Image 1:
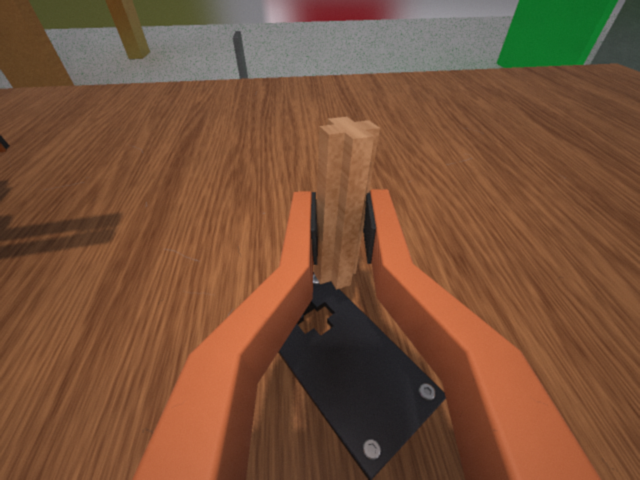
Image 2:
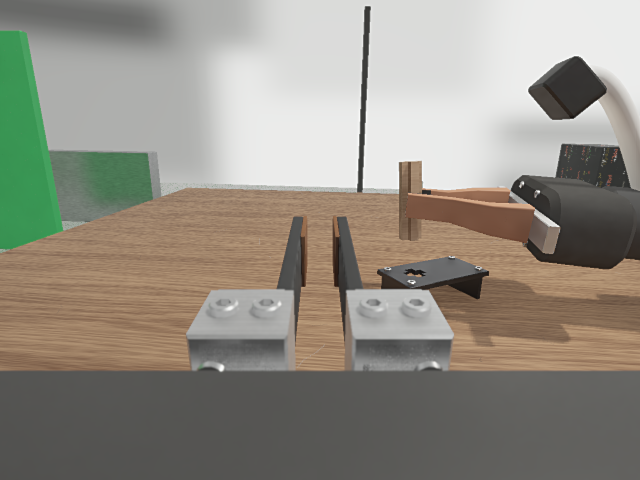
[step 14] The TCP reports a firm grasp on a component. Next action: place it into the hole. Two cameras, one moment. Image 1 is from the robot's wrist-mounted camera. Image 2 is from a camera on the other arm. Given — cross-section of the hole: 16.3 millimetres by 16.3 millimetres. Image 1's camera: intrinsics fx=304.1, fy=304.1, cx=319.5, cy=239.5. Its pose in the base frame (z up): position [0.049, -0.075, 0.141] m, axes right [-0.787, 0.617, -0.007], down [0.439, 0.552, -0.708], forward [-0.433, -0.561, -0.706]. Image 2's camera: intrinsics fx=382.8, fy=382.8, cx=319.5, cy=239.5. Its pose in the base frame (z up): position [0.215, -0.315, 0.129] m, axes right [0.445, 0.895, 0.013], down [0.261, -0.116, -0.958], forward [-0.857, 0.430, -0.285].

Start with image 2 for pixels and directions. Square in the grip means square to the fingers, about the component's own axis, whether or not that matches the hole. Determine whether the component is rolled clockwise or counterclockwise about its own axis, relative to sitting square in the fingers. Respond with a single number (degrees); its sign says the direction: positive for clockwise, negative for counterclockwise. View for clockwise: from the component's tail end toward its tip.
-24
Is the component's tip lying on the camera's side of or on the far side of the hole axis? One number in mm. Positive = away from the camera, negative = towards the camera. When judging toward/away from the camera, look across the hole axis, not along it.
8
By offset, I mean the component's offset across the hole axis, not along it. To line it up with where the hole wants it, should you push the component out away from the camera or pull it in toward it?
Pull in
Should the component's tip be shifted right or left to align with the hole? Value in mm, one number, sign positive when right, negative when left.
5
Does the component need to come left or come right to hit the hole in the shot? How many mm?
Right, 5 mm
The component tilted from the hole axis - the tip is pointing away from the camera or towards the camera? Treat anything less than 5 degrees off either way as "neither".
neither
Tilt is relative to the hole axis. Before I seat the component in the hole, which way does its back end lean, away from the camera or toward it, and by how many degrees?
Away from the camera, by 2 degrees.
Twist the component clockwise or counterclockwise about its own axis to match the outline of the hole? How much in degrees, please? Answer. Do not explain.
counterclockwise, 15 degrees
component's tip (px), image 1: (334, 273)
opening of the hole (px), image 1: (315, 317)
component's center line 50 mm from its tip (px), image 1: (347, 151)
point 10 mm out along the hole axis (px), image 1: (315, 304)
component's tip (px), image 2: (410, 238)
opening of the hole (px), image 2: (414, 272)
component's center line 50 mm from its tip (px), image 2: (410, 171)
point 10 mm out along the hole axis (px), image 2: (415, 260)
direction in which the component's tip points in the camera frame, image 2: [0.05, 0.97, 0.23]
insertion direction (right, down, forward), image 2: [-0.01, 0.96, 0.29]
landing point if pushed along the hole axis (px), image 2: (407, 268)
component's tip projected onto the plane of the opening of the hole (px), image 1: (333, 307)
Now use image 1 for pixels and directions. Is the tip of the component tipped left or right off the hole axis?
left
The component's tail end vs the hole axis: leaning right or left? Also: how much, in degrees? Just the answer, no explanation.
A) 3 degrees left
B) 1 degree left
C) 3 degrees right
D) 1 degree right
C
